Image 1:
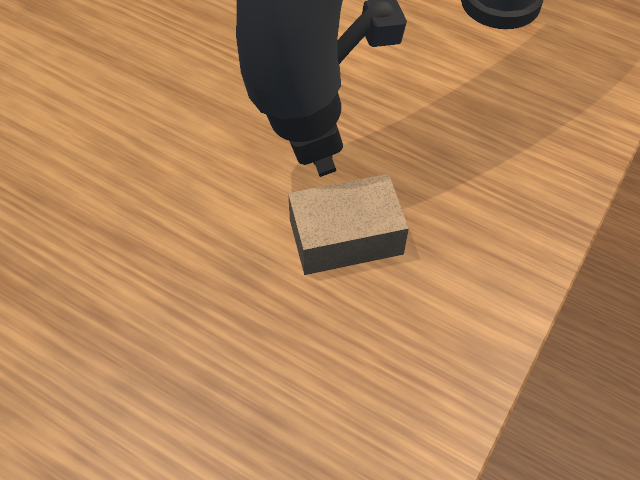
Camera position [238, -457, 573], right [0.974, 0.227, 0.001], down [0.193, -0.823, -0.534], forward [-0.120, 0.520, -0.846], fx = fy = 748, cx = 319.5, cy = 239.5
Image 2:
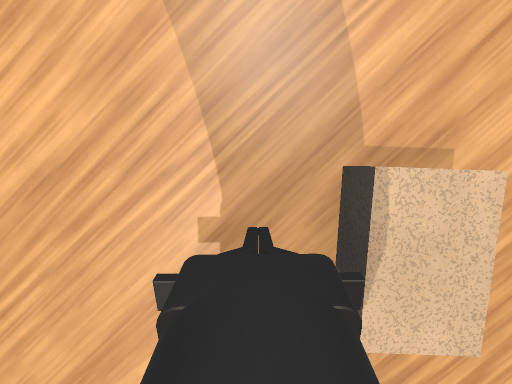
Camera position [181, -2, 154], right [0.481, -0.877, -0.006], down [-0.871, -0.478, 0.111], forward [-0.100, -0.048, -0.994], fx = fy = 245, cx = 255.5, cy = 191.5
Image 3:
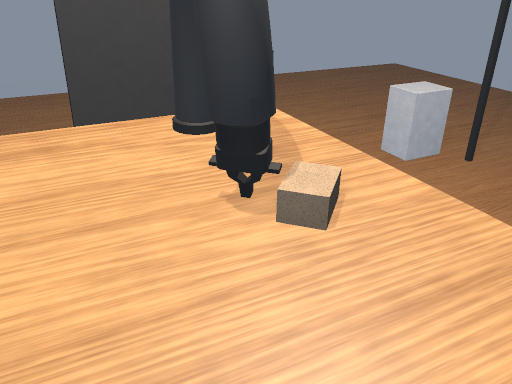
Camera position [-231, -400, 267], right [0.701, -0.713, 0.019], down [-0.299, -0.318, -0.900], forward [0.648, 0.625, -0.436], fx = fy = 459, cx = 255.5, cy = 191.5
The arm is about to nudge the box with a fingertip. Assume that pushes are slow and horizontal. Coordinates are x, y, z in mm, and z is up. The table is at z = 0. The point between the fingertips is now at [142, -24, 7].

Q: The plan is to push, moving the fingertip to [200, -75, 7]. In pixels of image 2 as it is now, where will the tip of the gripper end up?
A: [378, 195]

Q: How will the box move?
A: It slides, and turns clockwise by about 25° (seen from above).
